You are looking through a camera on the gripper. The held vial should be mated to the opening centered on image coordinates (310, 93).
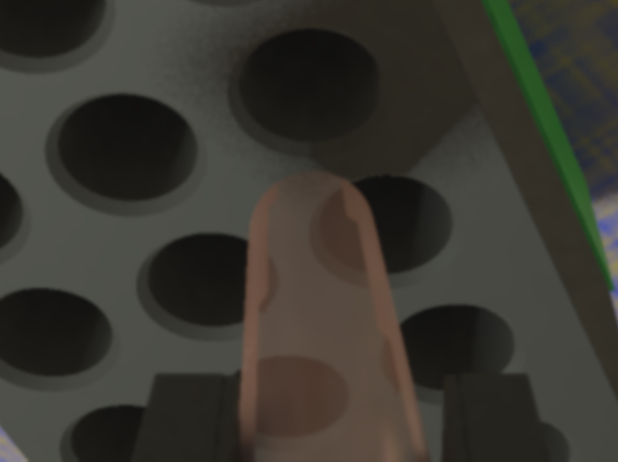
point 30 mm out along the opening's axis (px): [308, 234]
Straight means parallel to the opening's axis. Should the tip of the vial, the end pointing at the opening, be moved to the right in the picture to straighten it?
Yes
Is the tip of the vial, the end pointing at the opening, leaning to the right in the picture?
No
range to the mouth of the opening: 20.1 cm
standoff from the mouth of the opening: 14.5 mm
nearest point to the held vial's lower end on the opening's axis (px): [309, 156]
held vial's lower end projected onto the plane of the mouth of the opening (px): [312, 165]
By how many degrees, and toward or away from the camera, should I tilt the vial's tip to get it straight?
26 degrees, toward the camera.
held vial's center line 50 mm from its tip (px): [326, 387]
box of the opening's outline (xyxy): [238, 35, 382, 149]
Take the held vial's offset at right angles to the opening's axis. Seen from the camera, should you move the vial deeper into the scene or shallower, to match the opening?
Shallower
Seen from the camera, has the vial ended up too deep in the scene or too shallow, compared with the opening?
Too deep
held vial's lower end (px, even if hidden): [311, 231]
